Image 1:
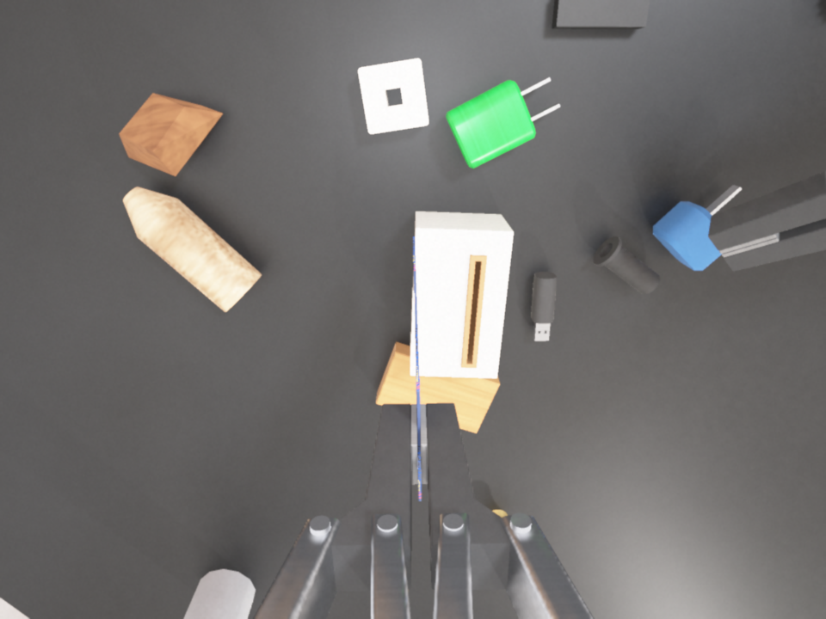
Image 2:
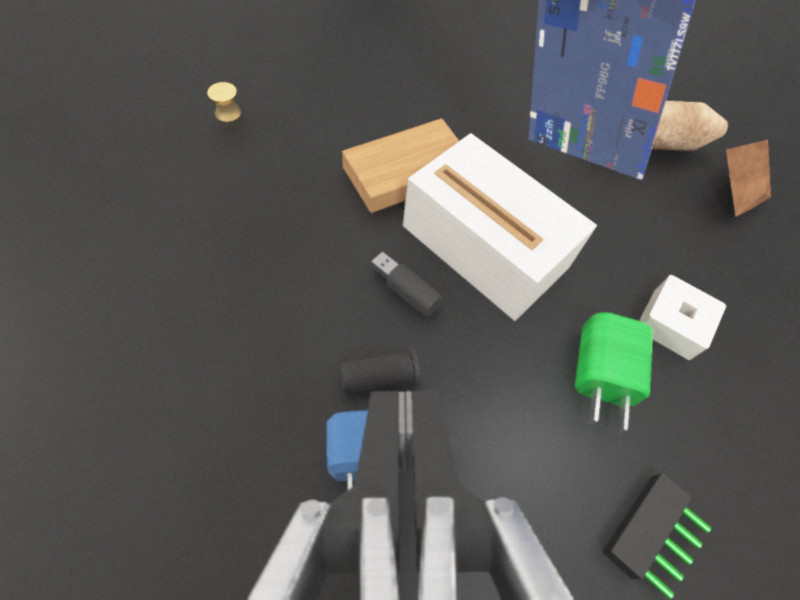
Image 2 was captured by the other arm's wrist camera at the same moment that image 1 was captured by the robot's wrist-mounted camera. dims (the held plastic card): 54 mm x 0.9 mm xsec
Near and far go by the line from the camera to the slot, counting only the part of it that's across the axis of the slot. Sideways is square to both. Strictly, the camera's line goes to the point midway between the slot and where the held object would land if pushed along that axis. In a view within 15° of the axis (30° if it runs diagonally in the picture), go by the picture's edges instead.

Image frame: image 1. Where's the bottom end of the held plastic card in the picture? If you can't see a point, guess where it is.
[415, 290]

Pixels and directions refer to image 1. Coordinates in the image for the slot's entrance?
[473, 314]

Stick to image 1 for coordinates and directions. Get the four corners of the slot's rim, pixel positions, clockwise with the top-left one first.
[475, 261], [481, 261], [472, 364], [466, 364]

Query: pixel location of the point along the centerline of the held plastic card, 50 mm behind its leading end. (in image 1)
[417, 370]

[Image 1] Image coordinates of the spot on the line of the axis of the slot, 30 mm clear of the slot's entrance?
[480, 341]

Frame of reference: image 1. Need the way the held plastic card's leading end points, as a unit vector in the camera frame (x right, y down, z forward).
[-0.01, -0.61, 0.79]

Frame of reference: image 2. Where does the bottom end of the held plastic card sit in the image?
[582, 158]

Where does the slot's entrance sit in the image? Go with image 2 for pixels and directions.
[487, 203]

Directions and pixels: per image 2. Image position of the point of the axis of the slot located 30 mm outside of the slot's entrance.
[502, 157]

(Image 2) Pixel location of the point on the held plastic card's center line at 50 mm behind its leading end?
[602, 42]

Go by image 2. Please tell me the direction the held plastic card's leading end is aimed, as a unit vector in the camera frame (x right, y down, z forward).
[0.13, 0.62, 0.78]

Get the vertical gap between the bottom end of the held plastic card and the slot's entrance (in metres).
0.0255 m

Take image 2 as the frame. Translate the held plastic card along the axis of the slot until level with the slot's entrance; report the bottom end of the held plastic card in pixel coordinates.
[562, 196]

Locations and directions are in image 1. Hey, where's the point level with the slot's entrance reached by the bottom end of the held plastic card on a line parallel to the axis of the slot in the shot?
[414, 272]

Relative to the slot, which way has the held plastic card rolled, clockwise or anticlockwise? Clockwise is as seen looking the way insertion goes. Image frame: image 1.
anticlockwise

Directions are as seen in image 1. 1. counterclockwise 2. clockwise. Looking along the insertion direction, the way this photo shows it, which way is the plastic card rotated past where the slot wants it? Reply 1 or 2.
1

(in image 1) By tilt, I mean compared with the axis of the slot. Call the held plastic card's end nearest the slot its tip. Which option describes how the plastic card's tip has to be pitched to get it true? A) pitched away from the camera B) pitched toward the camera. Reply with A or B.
A

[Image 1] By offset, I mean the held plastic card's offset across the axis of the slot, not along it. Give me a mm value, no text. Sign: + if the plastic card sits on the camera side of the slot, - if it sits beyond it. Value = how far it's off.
27.3

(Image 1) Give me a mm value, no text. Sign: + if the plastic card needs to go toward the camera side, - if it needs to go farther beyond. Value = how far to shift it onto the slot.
-27.3

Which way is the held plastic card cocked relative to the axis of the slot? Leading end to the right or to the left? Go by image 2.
right

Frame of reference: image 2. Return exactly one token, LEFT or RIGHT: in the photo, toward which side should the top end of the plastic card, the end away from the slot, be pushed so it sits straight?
RIGHT

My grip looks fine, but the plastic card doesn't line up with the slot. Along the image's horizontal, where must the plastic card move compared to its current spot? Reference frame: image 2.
To the left of it.

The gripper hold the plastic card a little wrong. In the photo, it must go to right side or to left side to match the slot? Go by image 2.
Left side
